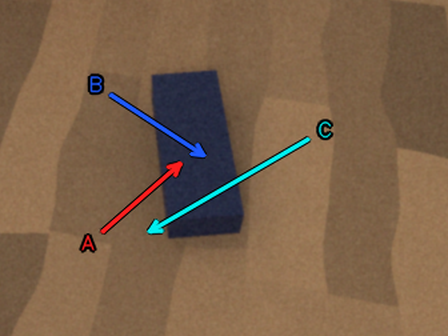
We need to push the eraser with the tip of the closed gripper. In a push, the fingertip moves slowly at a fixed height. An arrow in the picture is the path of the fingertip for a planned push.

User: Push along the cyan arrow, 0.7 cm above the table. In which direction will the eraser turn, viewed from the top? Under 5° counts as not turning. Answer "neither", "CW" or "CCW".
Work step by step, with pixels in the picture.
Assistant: The push goes from [307, 139] to [149, 231].
In the picture, it goes mostly left.
The center of mass is at [193, 150].
The push's line passes below the center of mass.
Pushing left, below the center of mass, turns it clockwise.
Answer: CW
